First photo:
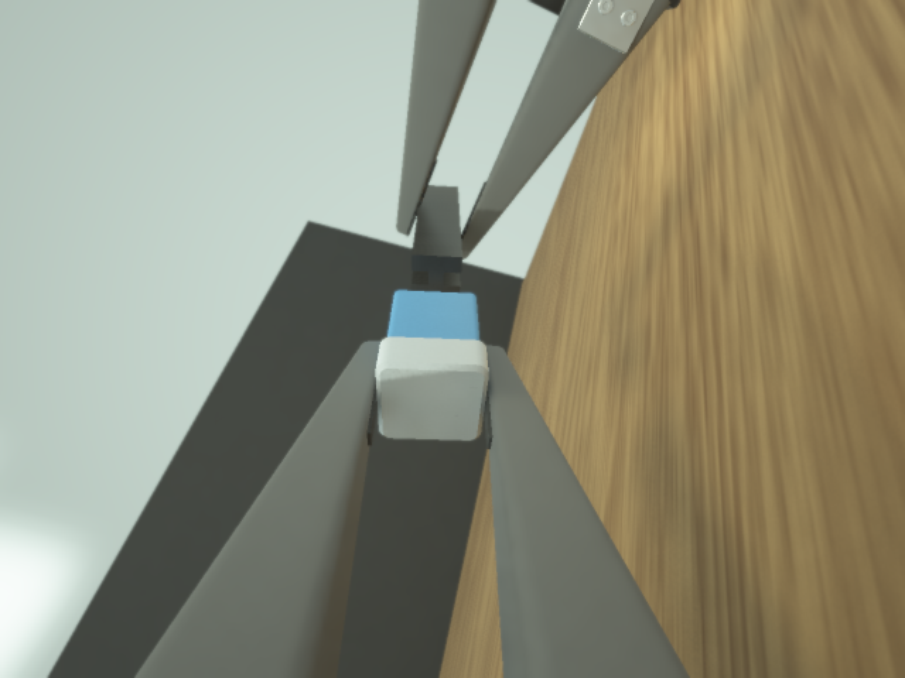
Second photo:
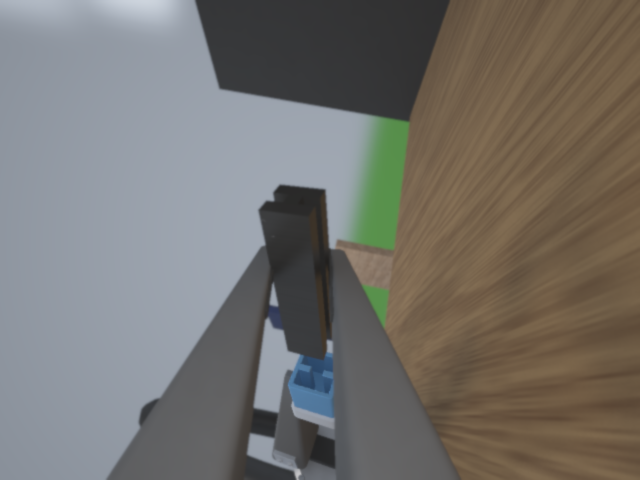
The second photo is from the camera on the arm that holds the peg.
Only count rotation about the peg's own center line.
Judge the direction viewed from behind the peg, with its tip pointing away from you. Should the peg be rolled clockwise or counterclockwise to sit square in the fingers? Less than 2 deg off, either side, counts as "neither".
Counterclockwise

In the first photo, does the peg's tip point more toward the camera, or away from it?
Toward

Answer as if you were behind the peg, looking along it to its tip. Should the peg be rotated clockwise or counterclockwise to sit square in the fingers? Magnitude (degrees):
Counterclockwise, 19 deg

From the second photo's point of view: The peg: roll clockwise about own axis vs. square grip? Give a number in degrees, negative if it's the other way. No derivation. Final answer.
19

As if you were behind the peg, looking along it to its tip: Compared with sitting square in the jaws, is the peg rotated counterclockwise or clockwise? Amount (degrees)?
Clockwise, 19 deg
